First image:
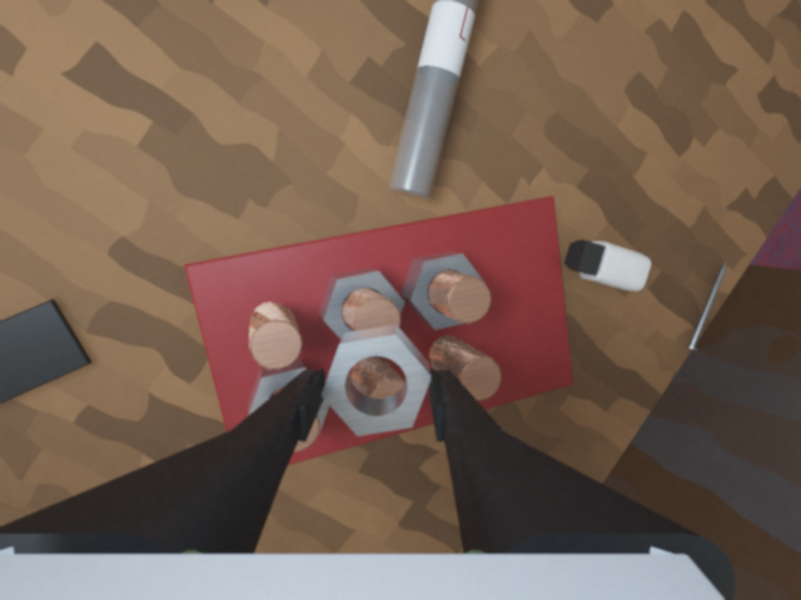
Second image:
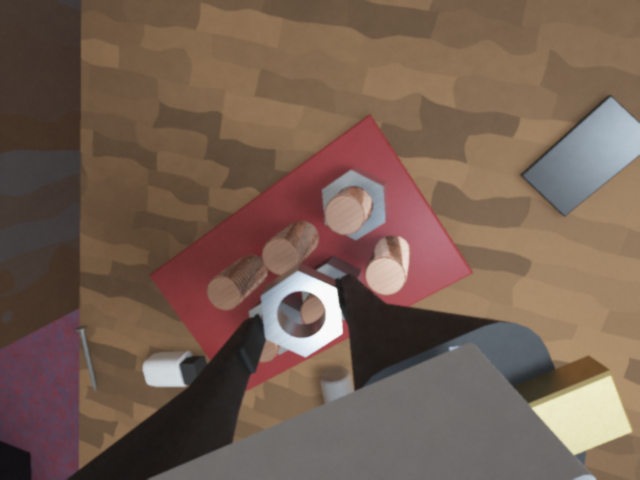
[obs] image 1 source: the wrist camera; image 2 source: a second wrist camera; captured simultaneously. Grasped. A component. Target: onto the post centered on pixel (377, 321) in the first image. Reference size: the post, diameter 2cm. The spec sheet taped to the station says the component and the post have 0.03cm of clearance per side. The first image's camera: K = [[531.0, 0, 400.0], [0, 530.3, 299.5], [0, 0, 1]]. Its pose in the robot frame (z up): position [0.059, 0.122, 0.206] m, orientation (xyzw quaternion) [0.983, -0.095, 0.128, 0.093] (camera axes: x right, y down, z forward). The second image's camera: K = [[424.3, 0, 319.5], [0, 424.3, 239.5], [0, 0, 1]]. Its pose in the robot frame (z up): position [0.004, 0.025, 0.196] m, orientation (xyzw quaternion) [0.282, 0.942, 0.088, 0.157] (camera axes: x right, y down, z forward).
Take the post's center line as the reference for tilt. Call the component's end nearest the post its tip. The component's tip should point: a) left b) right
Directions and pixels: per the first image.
a
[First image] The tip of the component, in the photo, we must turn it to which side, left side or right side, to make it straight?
left
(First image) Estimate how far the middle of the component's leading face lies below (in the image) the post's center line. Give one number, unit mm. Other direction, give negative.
13.9
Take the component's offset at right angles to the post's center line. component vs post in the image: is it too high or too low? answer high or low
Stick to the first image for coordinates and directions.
low
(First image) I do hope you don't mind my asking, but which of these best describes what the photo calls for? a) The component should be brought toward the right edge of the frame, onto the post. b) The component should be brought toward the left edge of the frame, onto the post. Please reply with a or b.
a
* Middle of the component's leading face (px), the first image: [378, 371]
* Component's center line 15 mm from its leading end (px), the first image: [376, 384]
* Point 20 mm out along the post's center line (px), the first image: [390, 332]
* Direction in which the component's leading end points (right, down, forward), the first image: [0.00, -0.16, 0.99]
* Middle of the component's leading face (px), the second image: [303, 302]
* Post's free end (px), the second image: [318, 313]
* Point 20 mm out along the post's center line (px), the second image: [307, 332]
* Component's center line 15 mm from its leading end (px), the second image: [301, 313]
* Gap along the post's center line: 20.0 mm
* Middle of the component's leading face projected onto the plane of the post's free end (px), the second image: [314, 286]
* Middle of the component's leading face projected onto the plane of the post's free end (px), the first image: [366, 356]
